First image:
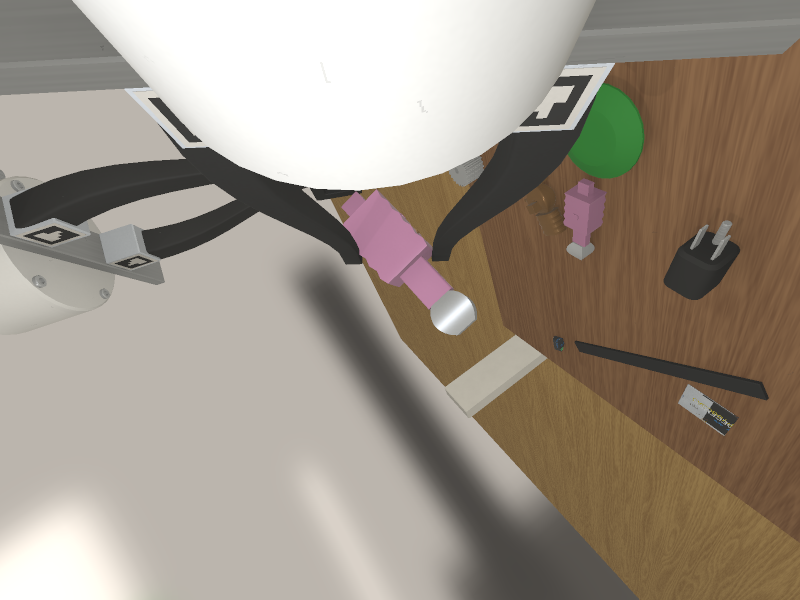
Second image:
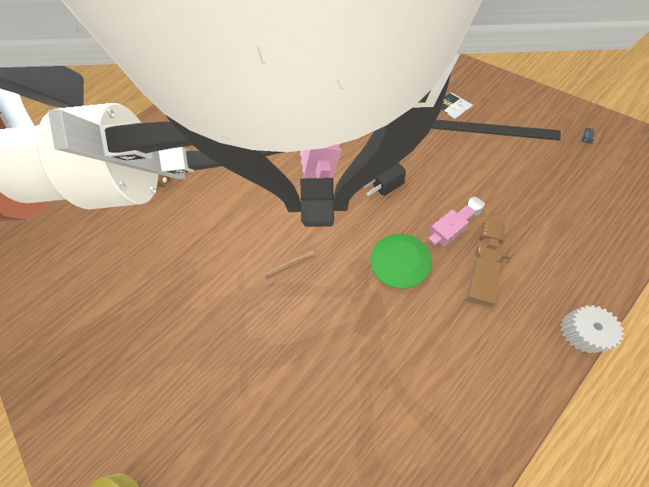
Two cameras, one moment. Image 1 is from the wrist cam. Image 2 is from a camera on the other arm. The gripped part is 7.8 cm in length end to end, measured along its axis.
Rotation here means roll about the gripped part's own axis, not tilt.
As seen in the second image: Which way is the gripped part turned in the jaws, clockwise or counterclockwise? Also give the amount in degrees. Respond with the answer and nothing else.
18 degrees clockwise
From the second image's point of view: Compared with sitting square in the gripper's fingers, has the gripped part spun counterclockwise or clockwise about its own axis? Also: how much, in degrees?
18 degrees clockwise
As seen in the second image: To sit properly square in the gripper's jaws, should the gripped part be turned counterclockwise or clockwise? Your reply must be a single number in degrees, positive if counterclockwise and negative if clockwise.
18
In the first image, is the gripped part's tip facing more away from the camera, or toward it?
away
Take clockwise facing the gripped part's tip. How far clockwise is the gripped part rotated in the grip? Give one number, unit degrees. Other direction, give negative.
18
